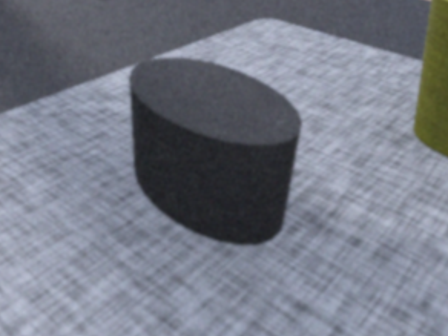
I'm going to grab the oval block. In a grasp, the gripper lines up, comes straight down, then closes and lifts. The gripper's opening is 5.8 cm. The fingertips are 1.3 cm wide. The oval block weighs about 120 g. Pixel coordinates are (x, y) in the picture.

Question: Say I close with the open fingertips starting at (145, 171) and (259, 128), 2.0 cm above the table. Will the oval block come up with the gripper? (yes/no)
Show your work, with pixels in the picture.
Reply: Way in: clear.
The fingers overlap it by 2.4 cm from their tips.
Width at the pads: 4.8 cm
Once gripped, the pads press on it head-on.
Weight: about 120 g
Center of mass: (207, 143), 0.1 cm horizontally from the middle of where it's gripped
The pads can hold that.
Answer: yes
